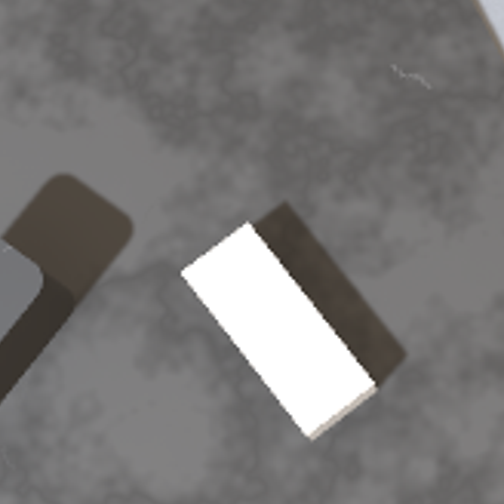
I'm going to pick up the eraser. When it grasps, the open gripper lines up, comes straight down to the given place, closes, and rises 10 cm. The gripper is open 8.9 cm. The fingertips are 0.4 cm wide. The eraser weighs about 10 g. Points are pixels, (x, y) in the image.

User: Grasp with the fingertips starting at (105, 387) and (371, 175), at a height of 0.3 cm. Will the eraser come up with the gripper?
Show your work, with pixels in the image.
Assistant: Way in: clear.
The fingers overlap it by 0.8 cm from their tips.
Width at the pads: 2.1 cm
Once gripped, the pads press on it head-on.
Weight: about 10 g
Center of mass: (280, 332), 1.8 cm horizontally from the middle of where it's gripped
The pads can hold that.
Answer: Yes
